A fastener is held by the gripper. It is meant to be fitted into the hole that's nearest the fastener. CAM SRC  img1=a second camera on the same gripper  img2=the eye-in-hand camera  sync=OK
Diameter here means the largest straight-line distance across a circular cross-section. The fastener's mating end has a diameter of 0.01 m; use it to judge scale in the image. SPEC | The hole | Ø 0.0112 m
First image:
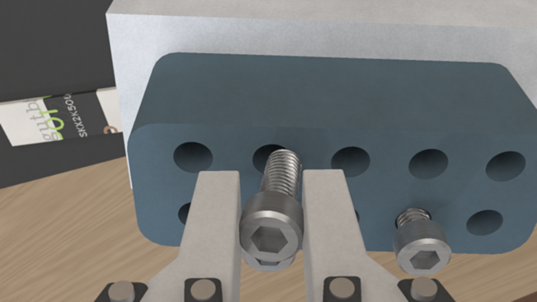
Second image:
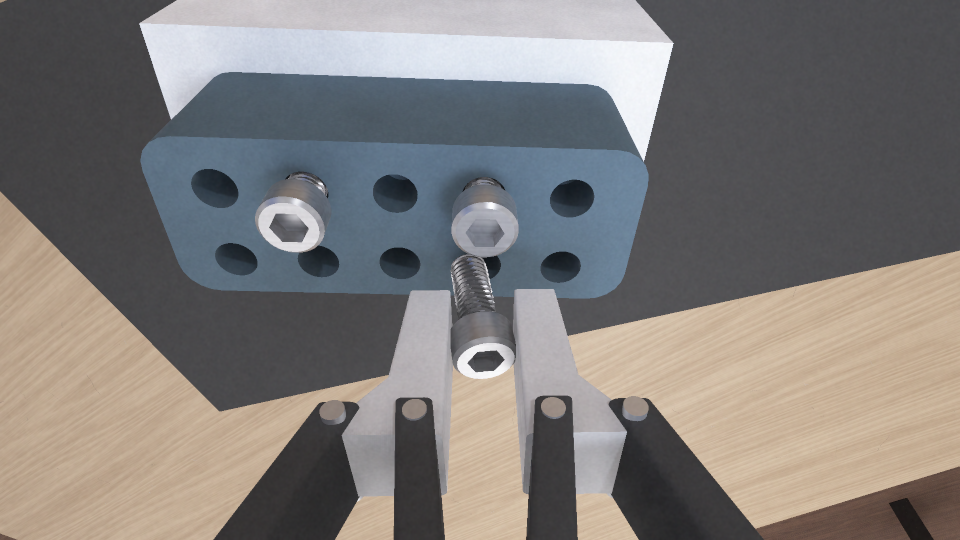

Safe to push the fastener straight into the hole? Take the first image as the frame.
No. Swing the fastener's rear end 8 degrees to the right and 5 degrees further from the camera, pivoting on its tip. Shift the fastener 3 mm to the left and 1 mm nearer to the camera. Then push it straight in.
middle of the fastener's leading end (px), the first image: [284, 163]
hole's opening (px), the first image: [272, 160]
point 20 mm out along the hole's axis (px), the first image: [272, 208]
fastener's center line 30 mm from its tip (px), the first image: [270, 232]
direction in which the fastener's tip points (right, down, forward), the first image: [0.13, -0.53, 0.84]
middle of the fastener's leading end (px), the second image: [468, 266]
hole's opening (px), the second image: [480, 265]
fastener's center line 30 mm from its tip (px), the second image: [484, 352]
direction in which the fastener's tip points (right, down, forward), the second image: [-0.14, -0.68, 0.71]
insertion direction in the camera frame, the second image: [-0.01, -0.63, 0.78]
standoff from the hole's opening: 1 mm
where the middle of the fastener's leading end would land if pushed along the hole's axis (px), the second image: [468, 264]
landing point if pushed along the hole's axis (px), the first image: [284, 161]
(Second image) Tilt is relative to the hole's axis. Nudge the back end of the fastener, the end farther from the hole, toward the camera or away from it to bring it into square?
Toward the camera
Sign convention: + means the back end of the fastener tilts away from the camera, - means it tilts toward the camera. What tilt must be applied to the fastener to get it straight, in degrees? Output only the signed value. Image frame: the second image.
-5
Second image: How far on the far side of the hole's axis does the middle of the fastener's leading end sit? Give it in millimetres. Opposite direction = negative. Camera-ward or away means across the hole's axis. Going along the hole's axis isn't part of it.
0
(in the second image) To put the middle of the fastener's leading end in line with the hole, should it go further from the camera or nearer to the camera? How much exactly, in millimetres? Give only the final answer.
0 mm
